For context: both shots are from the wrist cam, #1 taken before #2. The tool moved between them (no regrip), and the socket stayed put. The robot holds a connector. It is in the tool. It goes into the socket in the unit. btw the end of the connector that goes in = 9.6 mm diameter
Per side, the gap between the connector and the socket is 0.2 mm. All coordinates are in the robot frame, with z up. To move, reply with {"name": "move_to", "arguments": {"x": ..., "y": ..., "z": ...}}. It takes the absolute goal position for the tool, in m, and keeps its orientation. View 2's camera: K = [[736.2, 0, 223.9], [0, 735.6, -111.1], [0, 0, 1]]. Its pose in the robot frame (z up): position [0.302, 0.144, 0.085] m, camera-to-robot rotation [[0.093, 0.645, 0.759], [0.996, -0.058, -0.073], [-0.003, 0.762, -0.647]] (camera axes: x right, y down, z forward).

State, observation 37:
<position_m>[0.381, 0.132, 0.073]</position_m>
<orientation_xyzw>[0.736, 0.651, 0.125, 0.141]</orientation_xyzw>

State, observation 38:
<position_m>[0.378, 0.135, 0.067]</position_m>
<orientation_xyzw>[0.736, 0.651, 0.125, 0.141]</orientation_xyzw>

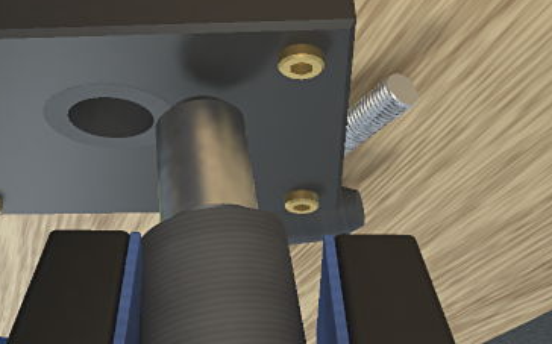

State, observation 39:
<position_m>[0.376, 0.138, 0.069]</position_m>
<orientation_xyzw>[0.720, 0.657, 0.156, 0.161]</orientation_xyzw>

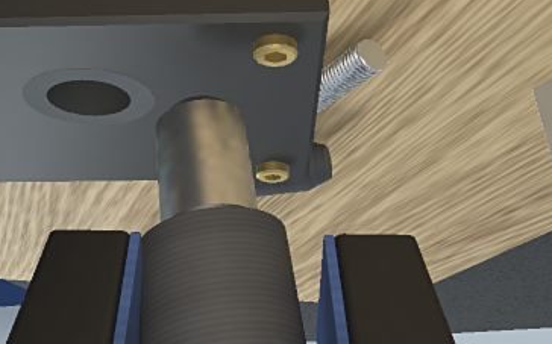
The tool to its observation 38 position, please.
{"name": "move_to", "arguments": {"x": 0.378, "y": 0.135, "z": 0.067}}
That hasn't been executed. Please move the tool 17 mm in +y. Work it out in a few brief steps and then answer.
Now at [0.376, 0.138, 0.069]
Move by [0.000, 0.017, 0.000]
x: 0.376 + 0.000 = 0.376
y: 0.138 + 0.017 = 0.155
z: 0.069 + 0.000 = 0.069
So: {"name": "move_to", "arguments": {"x": 0.376, "y": 0.155, "z": 0.069}}
